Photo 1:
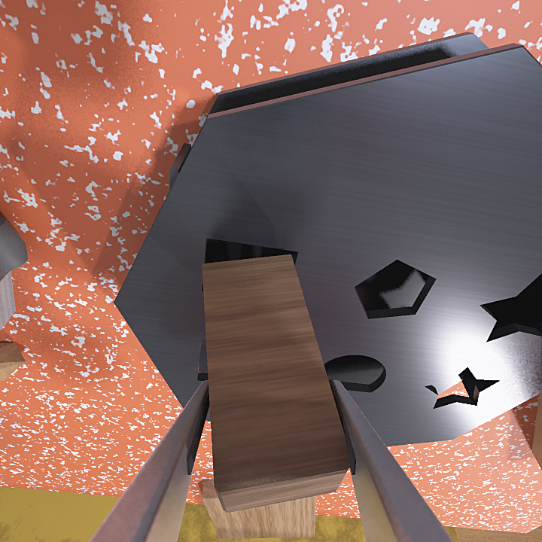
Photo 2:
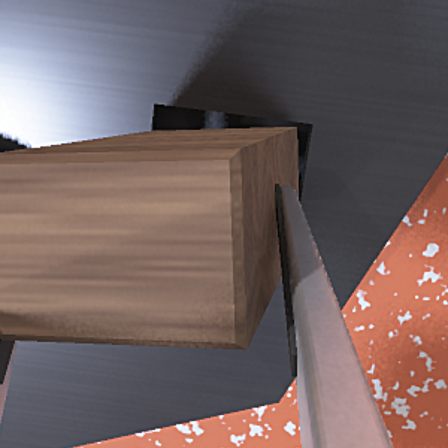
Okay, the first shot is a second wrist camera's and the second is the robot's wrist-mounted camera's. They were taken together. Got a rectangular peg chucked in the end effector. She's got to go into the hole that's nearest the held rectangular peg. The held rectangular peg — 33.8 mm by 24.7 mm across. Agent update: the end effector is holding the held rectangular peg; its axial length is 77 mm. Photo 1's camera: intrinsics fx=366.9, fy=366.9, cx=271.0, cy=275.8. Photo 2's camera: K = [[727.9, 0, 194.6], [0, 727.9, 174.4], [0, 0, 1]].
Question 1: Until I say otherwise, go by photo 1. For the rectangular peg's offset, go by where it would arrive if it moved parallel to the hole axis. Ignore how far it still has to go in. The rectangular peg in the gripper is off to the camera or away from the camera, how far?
To the camera, 1 mm.
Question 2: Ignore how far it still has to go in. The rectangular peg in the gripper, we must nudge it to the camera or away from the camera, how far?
Away from the camera, 1 mm.
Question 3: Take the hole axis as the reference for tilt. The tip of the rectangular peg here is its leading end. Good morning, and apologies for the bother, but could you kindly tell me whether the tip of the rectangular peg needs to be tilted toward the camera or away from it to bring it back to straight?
Away
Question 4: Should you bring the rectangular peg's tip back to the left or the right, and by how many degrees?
The right, 10°
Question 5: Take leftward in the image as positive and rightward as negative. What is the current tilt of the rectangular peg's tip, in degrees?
10°
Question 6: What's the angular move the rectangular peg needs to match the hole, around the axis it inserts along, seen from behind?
10 degrees clockwise
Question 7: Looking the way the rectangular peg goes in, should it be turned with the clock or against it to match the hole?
With it
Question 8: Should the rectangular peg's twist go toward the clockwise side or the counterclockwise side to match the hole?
clockwise
